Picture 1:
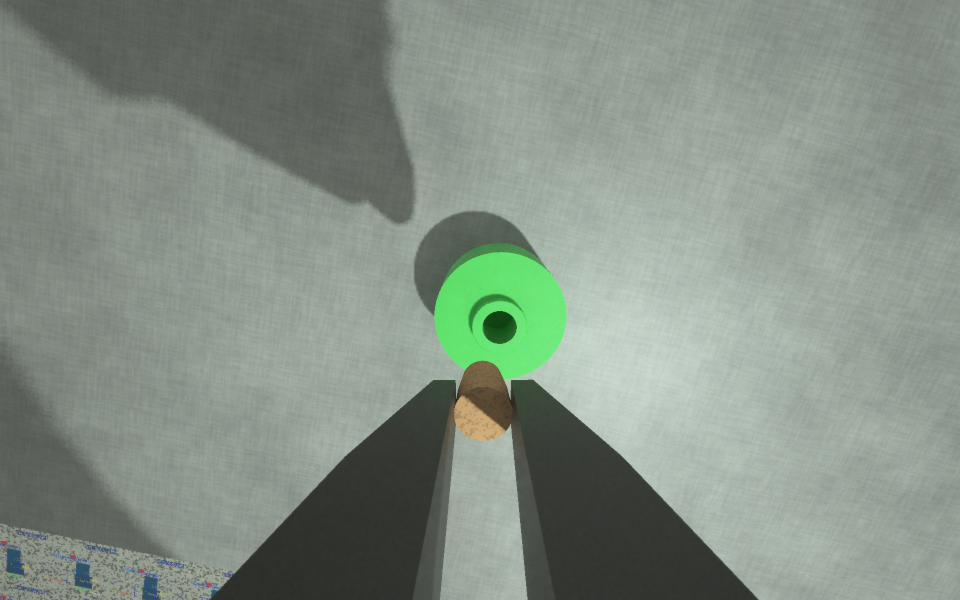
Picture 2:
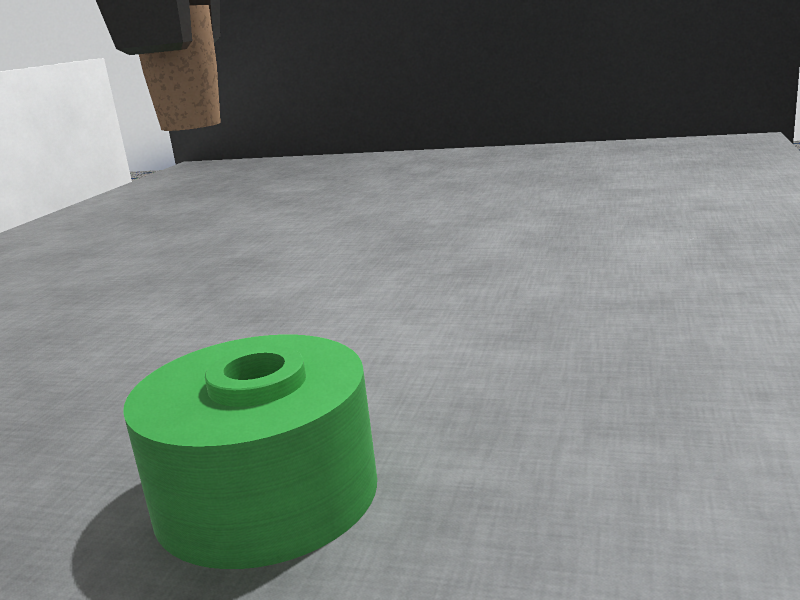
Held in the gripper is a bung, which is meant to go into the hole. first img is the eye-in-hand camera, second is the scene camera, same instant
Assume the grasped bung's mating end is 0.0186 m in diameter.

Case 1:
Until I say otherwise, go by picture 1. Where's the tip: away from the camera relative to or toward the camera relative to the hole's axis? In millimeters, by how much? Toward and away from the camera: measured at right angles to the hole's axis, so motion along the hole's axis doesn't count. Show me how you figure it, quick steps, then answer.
Picture 1: tip at [482, 378], hole at [499, 327]
Picture 2: tip at [191, 126], hole at [254, 365]
Let g be the gap along the axis, d the offset away from picture 1's camera, and s the offset to the right in picture 1
s ≈ -9.3 mm
In picture 1 it looks 19.3 mm out along the axis: 0.3 g + 0.95 d + 0.06 s = 19.3
In picture 2 it looks 65.5 mm out along the axis: 0.91 g - 0.09 d + 0.4 s = 65.5
Solving: g = 75.8 mm, d = -3.0 mm
Answer: toward, 3.0 mm

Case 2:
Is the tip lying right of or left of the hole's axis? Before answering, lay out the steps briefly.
Tip at [482, 378], hole at [499, 327]
Gap along the axis ≈ 75.5 mm
Pushed straight in, it lands at [482, 323]
Its miss has a component of 16.8 px left
Scale that way ≈ 1.81 px/mm
Offset = 16.8 / 1.81 = 9.3 mm
Answer: left
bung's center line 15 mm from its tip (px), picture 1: [482, 395]
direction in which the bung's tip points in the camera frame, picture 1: [-0.01, -0.24, 0.97]
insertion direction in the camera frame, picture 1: [0.01, -0.24, 0.97]
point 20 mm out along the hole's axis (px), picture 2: [243, 306]
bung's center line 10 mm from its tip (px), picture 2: [183, 87]
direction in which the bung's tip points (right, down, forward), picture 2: [0.10, 0.94, 0.34]
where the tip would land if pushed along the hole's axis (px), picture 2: [240, 380]
